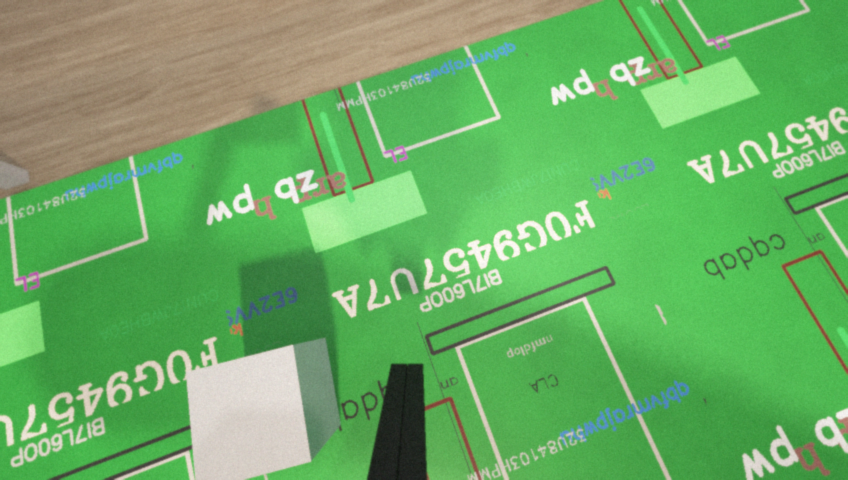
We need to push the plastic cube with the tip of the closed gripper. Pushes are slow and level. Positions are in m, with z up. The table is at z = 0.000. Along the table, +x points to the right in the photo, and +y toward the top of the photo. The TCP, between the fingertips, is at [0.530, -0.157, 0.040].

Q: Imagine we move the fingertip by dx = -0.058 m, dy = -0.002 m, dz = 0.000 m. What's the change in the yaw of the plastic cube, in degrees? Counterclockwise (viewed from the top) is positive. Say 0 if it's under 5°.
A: 11

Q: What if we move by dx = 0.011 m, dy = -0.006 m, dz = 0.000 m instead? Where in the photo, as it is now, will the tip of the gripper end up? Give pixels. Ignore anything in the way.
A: [430, 387]

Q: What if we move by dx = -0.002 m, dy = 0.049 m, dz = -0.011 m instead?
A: [405, 267]
